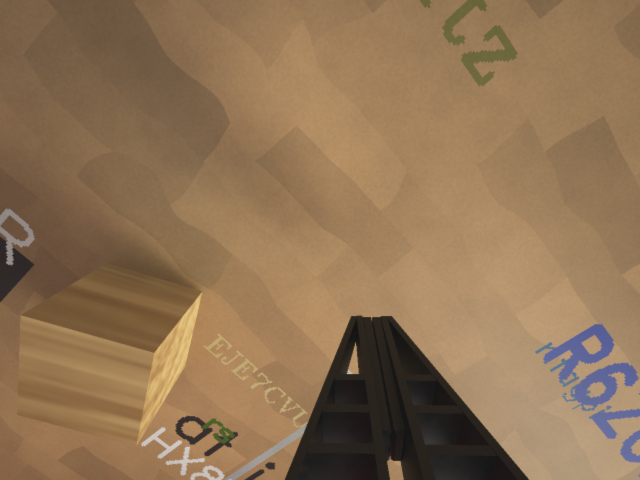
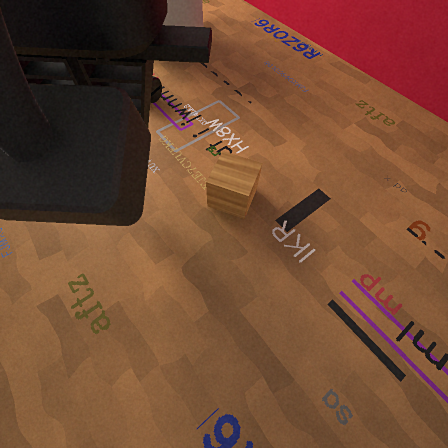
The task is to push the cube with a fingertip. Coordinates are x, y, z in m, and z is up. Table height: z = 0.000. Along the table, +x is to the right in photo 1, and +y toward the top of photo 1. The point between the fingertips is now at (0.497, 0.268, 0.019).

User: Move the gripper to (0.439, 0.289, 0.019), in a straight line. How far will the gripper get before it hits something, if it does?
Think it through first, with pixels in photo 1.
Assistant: Path of the gripper's tip: (370, 327) to (134, 245)
Height above the table: 0.019 m to 0.019 m
Nothing is in the way.
Answer: All the way
